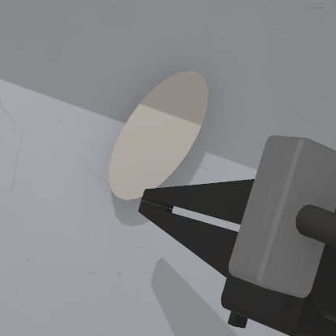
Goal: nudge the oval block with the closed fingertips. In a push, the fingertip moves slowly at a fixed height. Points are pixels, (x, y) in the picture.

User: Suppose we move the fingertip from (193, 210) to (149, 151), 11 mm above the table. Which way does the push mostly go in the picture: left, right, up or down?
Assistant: up

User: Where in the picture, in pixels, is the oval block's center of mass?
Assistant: (157, 136)

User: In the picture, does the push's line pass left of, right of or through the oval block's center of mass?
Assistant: Left of it

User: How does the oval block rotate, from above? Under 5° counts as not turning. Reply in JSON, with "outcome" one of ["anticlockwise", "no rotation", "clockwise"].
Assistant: {"outcome": "clockwise"}
